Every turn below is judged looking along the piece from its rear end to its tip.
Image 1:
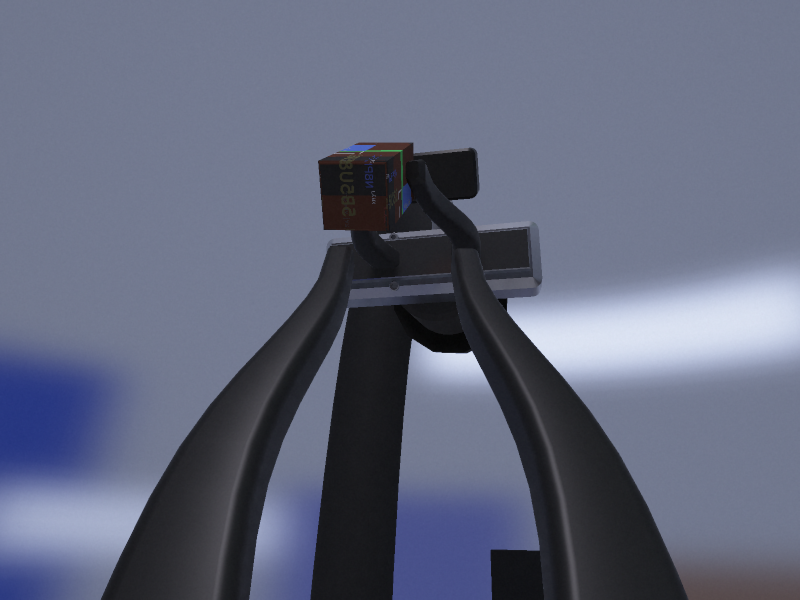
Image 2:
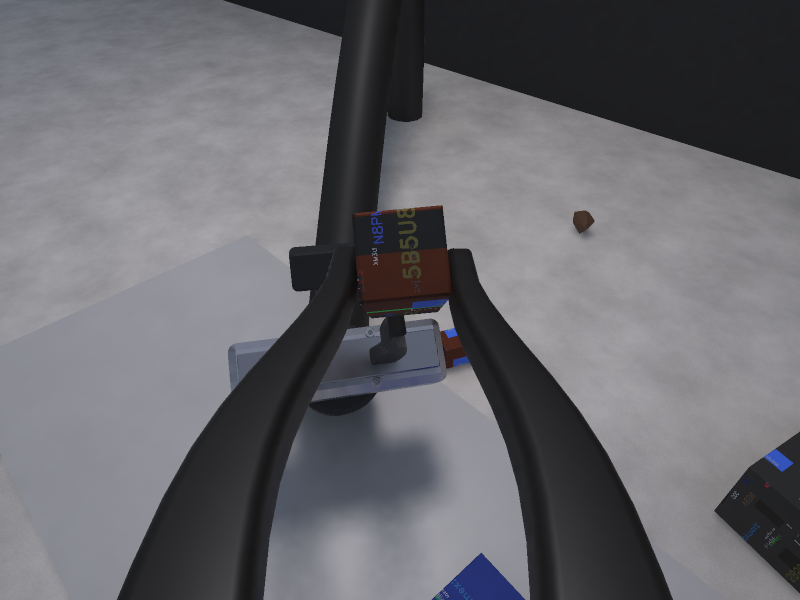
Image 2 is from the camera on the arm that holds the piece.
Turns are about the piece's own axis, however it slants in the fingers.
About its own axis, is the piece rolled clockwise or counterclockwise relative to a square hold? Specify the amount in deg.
Counterclockwise, 6 deg
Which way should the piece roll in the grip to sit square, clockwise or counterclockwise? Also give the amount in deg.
Clockwise, 6 deg
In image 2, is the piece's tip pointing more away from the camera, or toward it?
Away
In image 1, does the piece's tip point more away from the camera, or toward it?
Toward
